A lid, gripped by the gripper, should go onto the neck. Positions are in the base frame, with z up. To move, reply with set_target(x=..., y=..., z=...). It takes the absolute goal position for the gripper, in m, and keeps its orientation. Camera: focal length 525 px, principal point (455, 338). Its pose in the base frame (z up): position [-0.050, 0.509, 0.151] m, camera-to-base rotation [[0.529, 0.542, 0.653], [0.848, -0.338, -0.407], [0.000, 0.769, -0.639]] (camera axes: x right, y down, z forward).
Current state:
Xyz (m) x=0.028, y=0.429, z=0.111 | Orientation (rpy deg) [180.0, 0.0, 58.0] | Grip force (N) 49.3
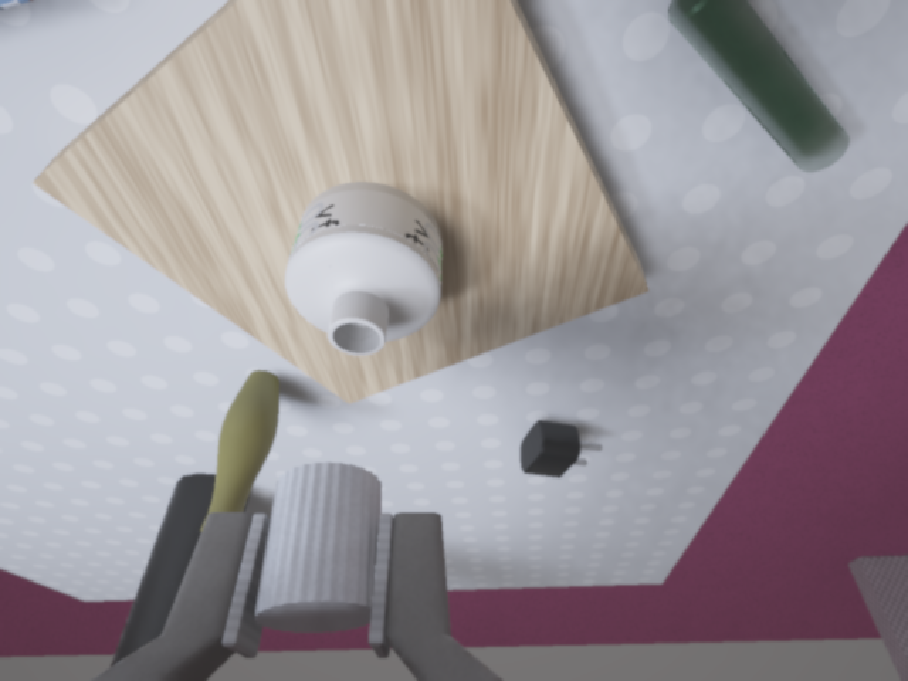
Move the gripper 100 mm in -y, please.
set_target(x=0.028, y=0.329, z=0.111)

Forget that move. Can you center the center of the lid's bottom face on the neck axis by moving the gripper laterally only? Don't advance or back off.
set_target(x=0.030, y=0.428, z=0.111)
